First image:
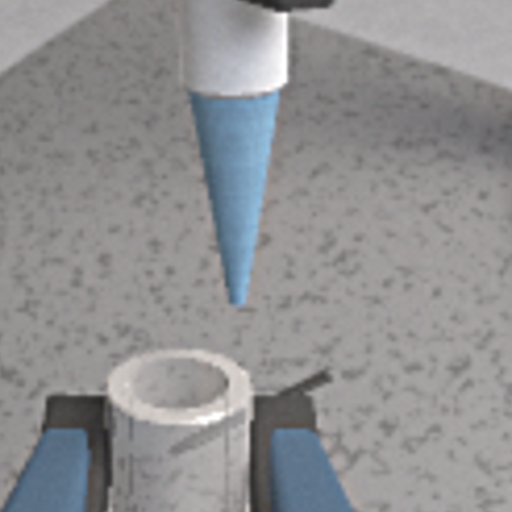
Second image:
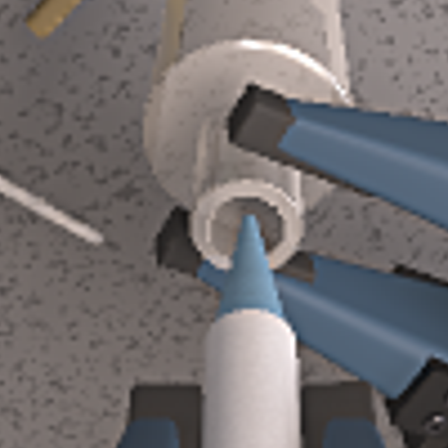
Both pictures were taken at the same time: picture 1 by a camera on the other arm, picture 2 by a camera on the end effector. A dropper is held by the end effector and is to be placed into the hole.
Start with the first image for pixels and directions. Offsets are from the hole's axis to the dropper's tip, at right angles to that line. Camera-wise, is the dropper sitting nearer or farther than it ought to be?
farther
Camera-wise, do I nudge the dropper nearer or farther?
nearer
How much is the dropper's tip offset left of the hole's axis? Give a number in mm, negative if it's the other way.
-8.0
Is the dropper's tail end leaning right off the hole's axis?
No
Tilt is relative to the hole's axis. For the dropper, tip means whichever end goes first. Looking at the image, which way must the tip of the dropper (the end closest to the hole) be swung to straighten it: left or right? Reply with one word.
left
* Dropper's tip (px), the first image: [237, 302]
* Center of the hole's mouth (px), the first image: [178, 382]
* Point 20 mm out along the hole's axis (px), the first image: [177, 249]
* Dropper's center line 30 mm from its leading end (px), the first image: [233, 91]
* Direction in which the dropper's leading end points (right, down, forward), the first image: [0.03, 0.89, 0.46]
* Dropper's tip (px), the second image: [248, 220]
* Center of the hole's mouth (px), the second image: [246, 229]
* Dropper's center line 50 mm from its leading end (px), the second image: [251, 433]
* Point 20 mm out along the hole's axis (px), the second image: [244, 295]
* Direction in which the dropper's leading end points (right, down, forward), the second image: [-0.02, -0.61, 0.79]
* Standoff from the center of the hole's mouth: 10.6 mm
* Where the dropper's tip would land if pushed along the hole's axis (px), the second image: [249, 187]
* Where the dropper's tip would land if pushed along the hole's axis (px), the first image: [235, 369]
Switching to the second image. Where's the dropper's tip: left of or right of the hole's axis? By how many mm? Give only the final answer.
Right, 0.4 mm
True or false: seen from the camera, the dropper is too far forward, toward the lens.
True
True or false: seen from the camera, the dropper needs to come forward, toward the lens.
False
